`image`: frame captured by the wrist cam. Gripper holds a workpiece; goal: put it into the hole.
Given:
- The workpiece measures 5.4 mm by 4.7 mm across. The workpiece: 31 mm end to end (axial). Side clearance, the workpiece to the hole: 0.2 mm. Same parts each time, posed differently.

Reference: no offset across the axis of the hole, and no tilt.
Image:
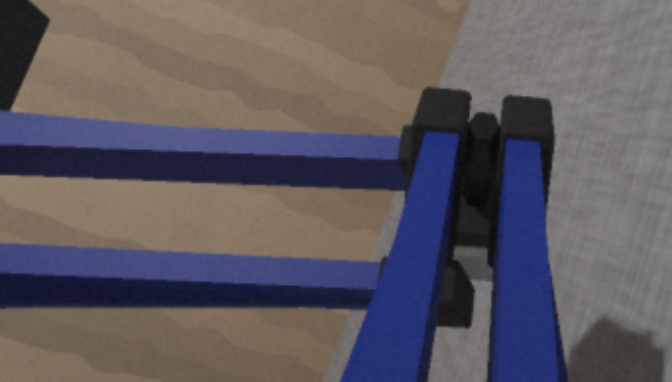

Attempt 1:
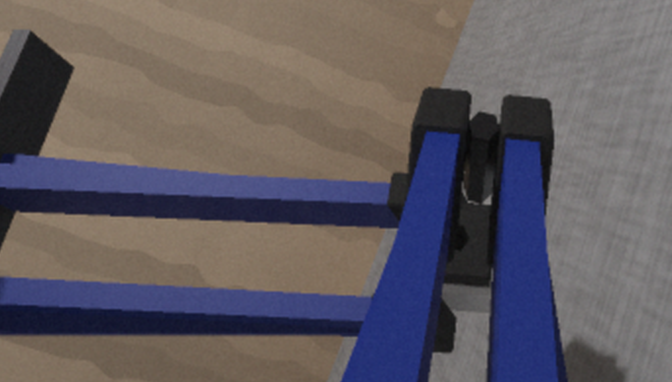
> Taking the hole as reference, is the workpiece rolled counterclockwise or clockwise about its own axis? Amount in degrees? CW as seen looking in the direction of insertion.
9° clockwise
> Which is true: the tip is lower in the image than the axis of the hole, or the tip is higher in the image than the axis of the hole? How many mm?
0.7 mm higher
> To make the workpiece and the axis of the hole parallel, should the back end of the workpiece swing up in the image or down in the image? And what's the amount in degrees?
0°
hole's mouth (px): [455, 237]
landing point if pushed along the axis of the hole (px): [473, 234]

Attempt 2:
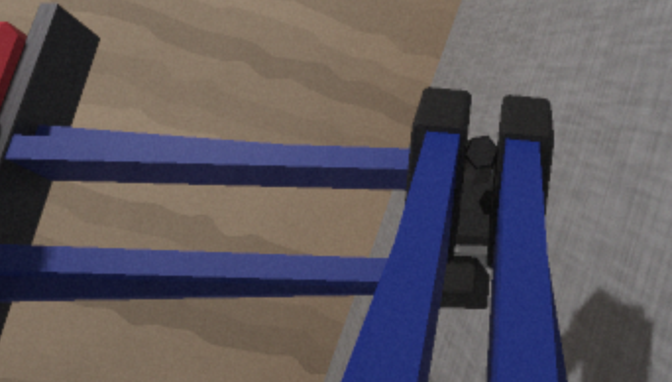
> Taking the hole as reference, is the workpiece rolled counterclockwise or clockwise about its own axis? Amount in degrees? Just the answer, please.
13° counterclockwise
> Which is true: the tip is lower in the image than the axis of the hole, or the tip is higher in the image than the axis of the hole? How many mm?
1.5 mm lower
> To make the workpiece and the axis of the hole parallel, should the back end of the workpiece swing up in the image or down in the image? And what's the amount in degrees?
10° up
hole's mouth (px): [491, 202]
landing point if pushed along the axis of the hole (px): [474, 209]

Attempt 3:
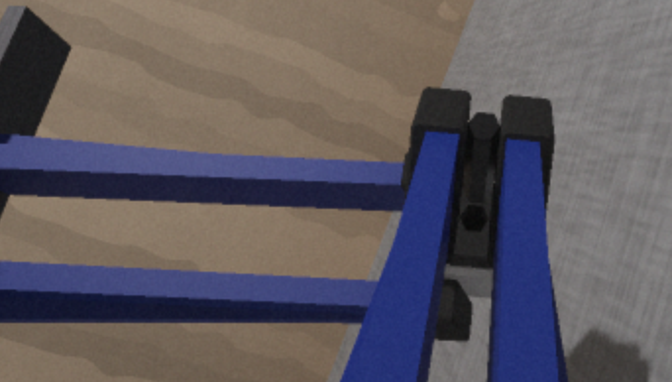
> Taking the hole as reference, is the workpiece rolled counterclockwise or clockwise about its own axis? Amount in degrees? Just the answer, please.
0°
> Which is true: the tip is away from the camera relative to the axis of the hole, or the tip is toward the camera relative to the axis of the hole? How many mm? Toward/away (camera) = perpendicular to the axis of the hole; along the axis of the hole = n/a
0.0 mm
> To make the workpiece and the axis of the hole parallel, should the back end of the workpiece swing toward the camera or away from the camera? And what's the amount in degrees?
0°
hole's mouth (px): [474, 218]
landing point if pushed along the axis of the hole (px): [474, 218]

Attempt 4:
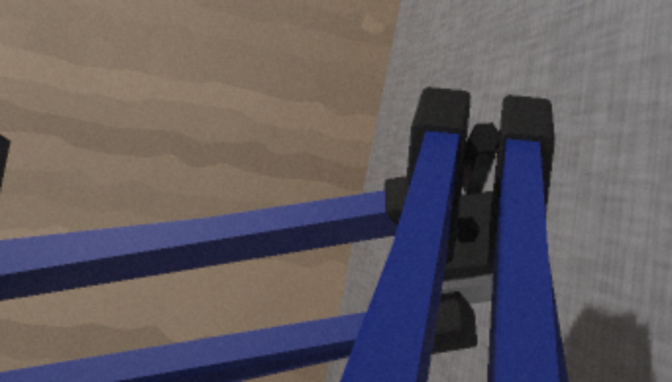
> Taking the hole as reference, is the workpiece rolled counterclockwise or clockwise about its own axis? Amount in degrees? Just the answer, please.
1° clockwise
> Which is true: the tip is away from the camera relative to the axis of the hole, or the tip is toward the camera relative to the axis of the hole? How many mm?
2.0 mm away
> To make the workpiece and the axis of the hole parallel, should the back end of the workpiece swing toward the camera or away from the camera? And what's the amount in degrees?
6° away
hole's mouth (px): [466, 230]
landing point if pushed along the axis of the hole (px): [469, 220]

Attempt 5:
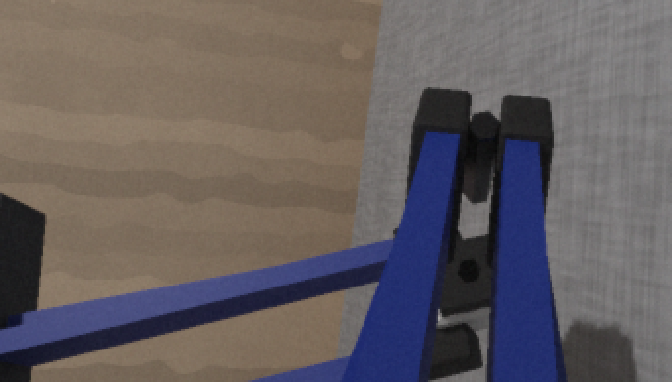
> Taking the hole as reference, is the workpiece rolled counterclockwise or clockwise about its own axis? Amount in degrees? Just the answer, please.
0°
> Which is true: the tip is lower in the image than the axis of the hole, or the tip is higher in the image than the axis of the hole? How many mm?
0.0 mm
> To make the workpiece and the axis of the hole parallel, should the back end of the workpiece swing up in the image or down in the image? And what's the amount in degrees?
0°
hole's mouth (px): [469, 270]
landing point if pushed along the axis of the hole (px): [468, 270]

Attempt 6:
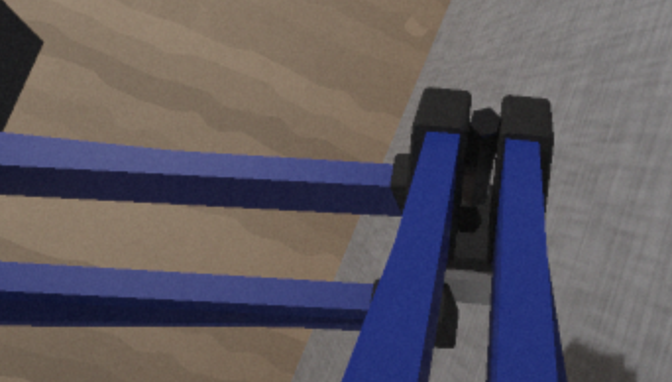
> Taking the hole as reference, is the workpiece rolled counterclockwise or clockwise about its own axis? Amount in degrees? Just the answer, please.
21° counterclockwise
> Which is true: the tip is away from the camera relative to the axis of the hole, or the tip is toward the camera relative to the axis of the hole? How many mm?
0.1 mm toward
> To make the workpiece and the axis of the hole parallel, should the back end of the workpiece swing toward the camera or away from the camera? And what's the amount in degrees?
1° toward
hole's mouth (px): [468, 219]
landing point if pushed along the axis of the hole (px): [468, 219]

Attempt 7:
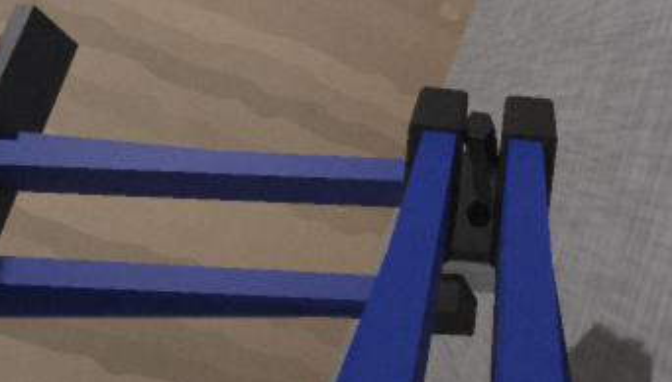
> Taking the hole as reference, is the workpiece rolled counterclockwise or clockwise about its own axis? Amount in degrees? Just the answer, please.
5° clockwise
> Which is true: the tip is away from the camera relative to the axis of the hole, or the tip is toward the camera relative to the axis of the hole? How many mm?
1.3 mm toward
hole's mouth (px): [479, 213]
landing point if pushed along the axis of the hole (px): [484, 221]
